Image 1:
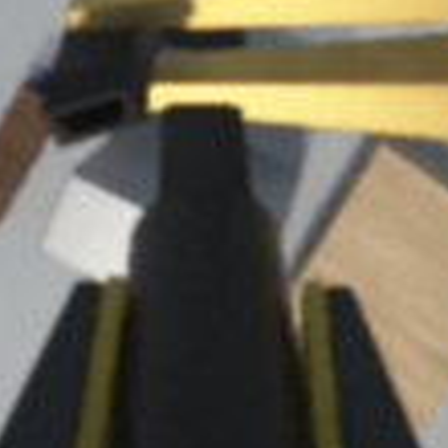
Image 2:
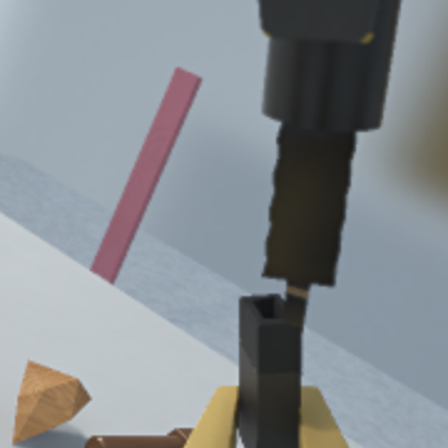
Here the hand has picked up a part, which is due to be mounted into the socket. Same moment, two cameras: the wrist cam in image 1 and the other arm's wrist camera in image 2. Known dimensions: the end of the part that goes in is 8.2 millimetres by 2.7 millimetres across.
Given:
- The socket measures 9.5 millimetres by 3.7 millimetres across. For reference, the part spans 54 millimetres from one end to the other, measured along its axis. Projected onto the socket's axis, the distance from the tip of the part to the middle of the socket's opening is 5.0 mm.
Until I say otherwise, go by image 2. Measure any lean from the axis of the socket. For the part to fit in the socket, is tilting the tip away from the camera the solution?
No

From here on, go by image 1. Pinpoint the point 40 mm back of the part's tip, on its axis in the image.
(209, 379)

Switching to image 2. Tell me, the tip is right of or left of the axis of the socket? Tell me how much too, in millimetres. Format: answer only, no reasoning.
right, 3.4 mm

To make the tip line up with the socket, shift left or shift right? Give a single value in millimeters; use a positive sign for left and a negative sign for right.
3.4

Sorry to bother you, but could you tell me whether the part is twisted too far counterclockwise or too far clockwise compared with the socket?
Clockwise

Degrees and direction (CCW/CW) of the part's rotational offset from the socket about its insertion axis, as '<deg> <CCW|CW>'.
21 CW

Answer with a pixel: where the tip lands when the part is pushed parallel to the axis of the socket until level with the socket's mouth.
(294, 349)

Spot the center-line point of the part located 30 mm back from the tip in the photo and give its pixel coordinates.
(328, 65)

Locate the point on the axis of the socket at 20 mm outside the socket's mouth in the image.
(271, 169)

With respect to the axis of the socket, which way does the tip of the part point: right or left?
left

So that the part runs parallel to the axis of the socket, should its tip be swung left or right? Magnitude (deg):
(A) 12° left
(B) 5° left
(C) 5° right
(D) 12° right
C

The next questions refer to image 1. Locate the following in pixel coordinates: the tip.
(200, 112)

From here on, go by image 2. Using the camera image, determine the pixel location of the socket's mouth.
(269, 308)

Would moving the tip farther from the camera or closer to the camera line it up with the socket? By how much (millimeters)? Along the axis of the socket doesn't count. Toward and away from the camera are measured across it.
farther, 14.1 mm

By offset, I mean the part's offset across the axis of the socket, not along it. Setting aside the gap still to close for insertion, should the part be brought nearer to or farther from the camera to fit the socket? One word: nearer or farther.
farther

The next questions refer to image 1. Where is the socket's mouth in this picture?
(93, 117)

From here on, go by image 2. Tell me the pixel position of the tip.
(295, 313)

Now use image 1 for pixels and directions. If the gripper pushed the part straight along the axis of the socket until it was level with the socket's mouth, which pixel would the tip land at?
(201, 87)

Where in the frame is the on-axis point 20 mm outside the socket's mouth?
(68, 236)
